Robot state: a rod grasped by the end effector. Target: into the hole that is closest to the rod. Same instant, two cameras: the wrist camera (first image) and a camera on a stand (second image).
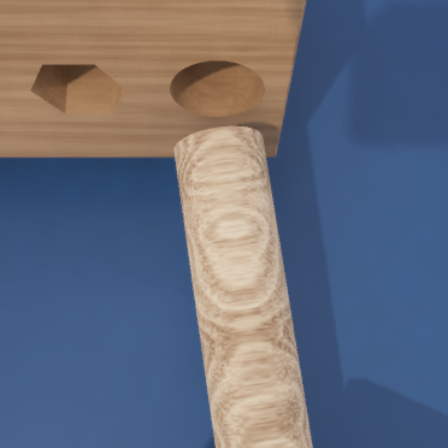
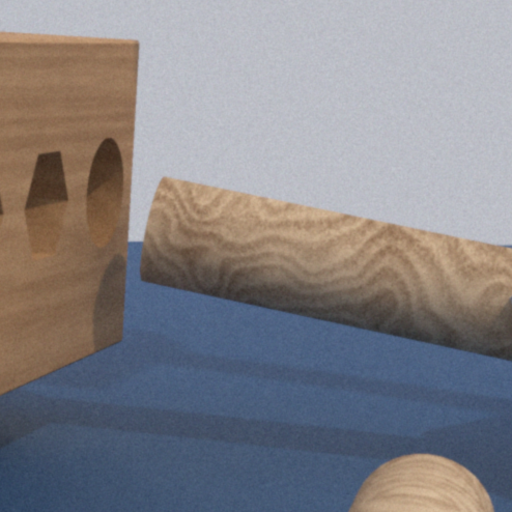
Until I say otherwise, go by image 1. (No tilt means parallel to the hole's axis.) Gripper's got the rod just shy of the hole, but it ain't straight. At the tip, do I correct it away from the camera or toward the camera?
Away
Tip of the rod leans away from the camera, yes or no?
No
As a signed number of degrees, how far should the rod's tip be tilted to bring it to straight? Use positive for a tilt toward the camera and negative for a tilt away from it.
-8°
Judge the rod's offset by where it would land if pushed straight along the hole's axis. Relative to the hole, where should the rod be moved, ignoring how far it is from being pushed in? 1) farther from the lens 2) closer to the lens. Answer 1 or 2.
2
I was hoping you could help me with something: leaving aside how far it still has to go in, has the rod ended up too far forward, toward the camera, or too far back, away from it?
back
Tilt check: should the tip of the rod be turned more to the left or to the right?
right
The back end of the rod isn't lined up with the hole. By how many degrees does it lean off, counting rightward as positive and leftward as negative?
+8°
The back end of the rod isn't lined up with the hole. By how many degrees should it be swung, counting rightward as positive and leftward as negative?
-8°
